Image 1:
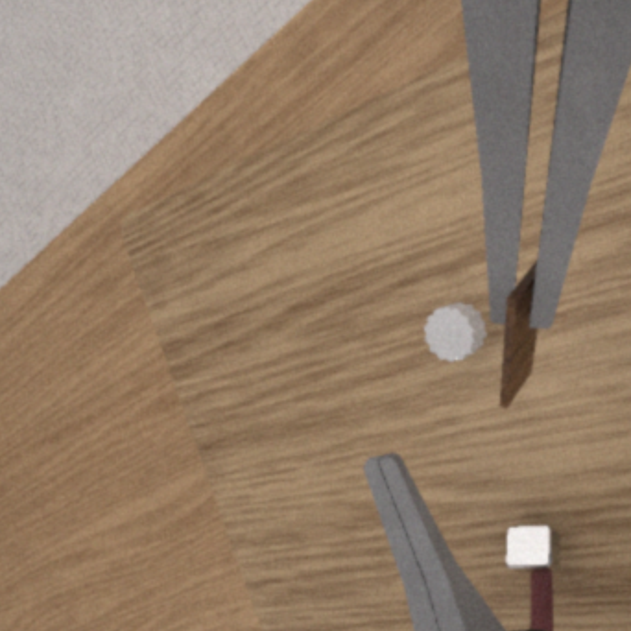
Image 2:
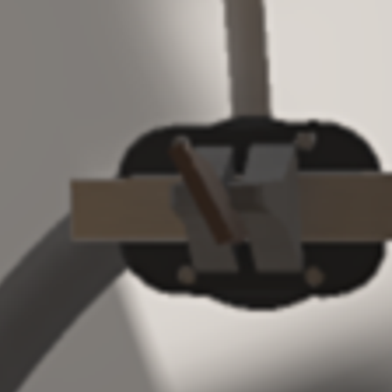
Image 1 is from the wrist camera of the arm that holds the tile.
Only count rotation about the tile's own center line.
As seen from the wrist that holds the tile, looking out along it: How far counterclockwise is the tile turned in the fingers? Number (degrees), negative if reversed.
-25
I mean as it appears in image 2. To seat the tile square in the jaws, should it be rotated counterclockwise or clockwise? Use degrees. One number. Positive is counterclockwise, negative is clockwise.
-25
